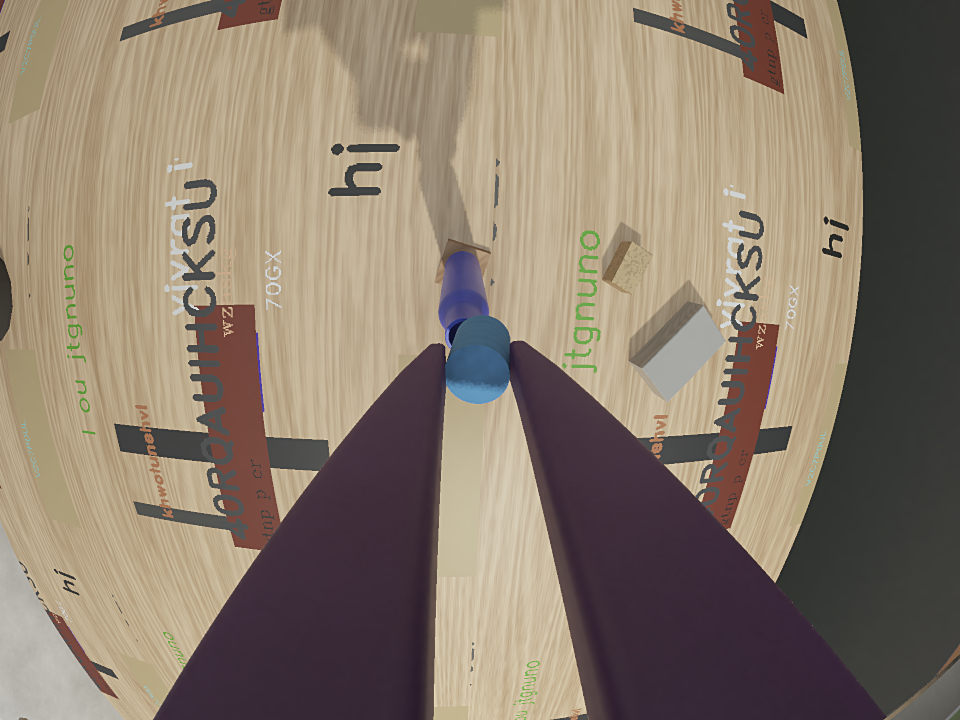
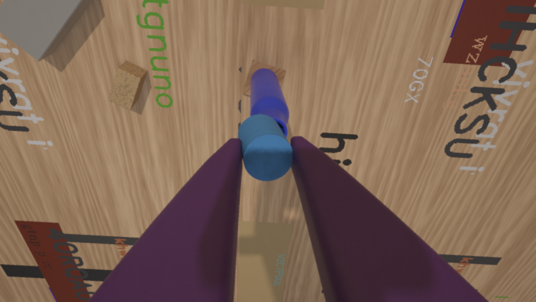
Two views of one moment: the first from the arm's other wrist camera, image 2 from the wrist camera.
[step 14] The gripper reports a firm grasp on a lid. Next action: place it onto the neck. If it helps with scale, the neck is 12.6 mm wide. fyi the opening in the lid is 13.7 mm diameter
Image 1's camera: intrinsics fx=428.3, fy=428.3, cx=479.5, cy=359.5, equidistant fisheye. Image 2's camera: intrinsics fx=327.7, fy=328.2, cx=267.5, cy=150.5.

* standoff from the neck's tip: 2.9 mm
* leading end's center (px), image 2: (259, 134)
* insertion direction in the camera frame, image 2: [-0.04, -0.40, 0.92]
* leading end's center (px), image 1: (482, 341)
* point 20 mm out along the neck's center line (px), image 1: (465, 363)
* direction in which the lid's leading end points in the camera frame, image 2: [-0.16, -0.39, 0.91]
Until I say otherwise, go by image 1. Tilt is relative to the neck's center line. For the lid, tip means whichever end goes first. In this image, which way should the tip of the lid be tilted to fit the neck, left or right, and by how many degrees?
Left, 7 degrees
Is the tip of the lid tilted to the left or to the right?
The tip is tilted to the right.
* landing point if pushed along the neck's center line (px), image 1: (482, 337)
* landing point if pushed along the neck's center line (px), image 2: (258, 132)
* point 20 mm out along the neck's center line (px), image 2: (275, 152)
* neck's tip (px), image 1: (464, 336)
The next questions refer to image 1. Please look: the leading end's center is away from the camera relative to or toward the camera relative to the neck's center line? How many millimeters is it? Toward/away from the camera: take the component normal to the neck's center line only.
away, 0.8 mm
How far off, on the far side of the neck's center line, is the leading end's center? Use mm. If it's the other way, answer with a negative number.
+0.8
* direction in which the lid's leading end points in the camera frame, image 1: [0.07, -0.42, 0.90]
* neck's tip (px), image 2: (272, 132)
